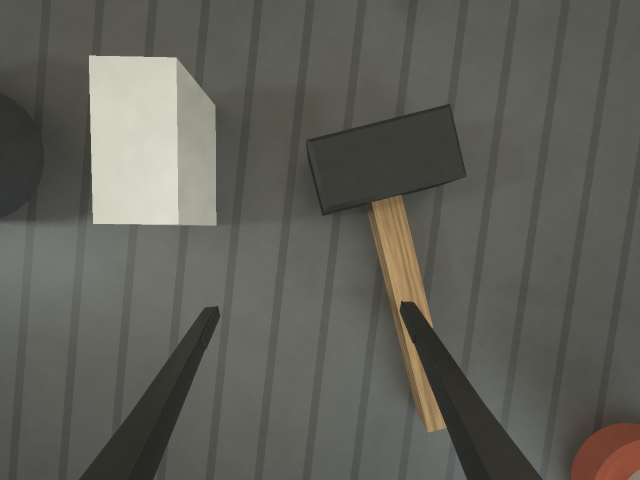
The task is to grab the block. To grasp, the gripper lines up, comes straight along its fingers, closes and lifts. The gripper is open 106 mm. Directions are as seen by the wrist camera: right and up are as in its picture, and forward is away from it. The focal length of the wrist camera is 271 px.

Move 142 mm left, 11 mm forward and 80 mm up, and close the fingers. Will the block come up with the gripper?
No.

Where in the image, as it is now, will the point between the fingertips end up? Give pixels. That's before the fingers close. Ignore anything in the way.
(84, 175)

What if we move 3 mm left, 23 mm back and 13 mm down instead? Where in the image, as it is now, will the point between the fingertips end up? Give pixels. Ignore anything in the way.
(302, 346)

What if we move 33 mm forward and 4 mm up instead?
(312, 290)
